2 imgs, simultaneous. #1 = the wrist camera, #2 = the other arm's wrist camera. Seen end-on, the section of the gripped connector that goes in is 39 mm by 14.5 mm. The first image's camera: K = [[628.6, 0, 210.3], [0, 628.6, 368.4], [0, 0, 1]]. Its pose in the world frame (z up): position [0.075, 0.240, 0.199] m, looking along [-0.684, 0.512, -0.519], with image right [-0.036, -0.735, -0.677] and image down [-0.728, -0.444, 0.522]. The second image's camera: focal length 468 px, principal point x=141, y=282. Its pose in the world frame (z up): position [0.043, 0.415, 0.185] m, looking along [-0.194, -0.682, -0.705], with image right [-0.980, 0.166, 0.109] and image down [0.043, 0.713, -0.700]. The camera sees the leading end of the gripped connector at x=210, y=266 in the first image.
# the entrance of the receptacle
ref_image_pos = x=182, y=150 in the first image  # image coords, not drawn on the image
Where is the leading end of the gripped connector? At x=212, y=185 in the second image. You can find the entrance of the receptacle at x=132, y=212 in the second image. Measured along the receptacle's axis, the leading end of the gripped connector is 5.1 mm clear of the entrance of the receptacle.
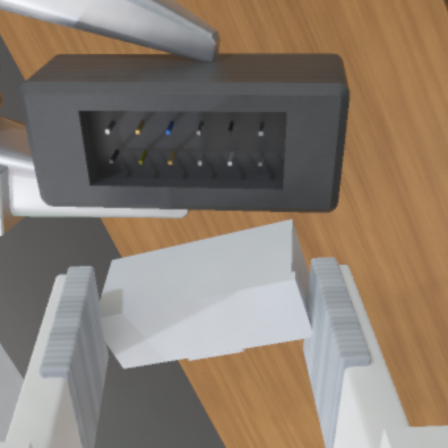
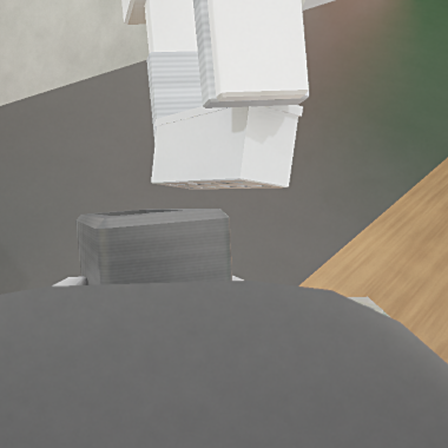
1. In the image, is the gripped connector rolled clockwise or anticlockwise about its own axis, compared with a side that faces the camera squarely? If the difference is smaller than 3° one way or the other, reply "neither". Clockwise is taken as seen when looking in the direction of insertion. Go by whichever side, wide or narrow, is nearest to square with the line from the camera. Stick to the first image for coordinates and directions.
Anticlockwise
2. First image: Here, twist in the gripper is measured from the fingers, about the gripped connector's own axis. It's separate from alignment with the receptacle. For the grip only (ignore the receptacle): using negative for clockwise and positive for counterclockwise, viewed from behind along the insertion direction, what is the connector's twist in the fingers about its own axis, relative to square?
18.5°
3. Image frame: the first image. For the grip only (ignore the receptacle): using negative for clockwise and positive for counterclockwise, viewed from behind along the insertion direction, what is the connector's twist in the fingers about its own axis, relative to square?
18.5°
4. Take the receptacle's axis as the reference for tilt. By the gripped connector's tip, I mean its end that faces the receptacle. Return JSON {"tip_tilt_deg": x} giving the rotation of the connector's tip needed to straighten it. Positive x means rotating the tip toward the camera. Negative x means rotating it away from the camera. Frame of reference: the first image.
{"tip_tilt_deg": -9.7}
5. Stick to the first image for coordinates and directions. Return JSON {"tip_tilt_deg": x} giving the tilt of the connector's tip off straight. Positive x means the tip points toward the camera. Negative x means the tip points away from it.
{"tip_tilt_deg": 9.7}
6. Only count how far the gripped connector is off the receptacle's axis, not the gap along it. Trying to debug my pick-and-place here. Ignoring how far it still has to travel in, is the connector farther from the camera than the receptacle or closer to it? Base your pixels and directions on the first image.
Farther
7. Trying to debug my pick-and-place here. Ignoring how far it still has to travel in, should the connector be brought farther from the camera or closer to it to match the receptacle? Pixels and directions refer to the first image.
Closer
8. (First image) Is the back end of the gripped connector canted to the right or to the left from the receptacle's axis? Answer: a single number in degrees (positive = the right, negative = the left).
3.3
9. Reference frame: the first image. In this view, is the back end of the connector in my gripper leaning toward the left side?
No
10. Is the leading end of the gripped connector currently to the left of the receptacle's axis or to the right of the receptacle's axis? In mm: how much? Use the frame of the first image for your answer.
11.5 mm right
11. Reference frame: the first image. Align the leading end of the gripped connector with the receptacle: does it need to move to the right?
No
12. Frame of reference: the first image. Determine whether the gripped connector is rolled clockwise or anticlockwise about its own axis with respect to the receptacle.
Anticlockwise
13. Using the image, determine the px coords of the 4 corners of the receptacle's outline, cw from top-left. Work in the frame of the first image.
x=78, y=110, x=286, y=112, x=283, y=189, x=89, y=185
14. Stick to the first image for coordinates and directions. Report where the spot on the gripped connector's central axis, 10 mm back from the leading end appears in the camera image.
x=205, y=299
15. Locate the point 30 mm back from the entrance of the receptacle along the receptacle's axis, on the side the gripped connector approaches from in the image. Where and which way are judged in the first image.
x=156, y=221
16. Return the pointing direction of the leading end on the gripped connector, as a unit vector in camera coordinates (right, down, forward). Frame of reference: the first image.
[0.09, -0.76, 0.64]
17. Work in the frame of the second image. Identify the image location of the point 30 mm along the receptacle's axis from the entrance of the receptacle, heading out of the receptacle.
x=122, y=81
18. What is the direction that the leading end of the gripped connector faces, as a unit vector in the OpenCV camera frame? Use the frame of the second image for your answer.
[-0.10, 0.99, 0.13]
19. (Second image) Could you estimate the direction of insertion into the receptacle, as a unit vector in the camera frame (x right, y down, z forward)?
[0.07, 0.98, 0.17]
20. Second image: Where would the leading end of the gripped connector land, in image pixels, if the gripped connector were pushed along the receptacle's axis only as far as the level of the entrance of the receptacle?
x=213, y=205
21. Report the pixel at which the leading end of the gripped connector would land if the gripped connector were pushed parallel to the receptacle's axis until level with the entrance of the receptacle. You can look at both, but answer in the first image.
x=212, y=254
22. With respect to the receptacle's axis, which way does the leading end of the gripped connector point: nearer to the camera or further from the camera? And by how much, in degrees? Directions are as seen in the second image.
3.1° nearer
